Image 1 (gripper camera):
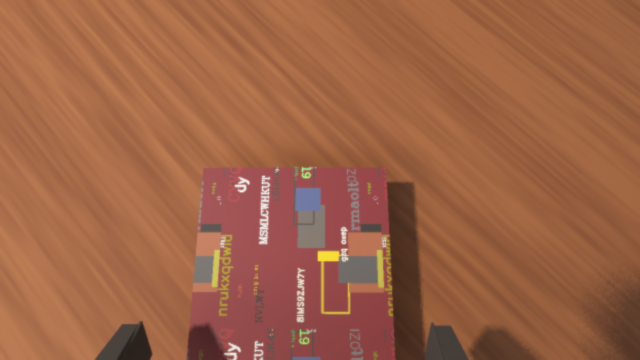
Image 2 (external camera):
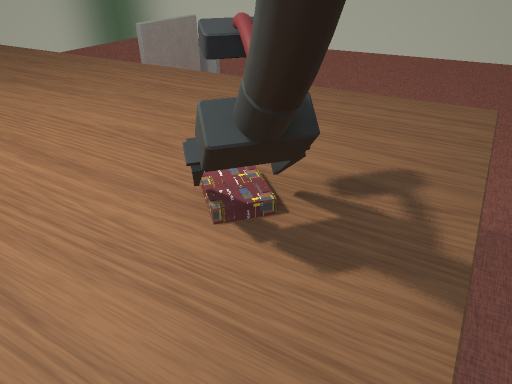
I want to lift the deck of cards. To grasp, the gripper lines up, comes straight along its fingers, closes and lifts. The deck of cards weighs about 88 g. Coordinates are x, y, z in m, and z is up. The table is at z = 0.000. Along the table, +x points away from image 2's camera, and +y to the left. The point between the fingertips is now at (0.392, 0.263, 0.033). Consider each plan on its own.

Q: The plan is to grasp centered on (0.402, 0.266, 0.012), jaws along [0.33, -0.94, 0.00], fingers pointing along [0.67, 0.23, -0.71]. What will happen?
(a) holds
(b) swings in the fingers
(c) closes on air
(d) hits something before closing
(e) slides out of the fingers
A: a

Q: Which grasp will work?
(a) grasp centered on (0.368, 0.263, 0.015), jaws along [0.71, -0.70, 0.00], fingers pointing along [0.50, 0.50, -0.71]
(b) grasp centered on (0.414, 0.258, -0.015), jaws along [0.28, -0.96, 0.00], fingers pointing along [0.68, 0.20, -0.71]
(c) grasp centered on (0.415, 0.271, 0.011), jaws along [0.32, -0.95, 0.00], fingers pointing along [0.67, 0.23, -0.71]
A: (c)

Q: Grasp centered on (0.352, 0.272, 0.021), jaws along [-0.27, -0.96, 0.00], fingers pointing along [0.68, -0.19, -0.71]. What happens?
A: It slips out of the fingers as they lift.
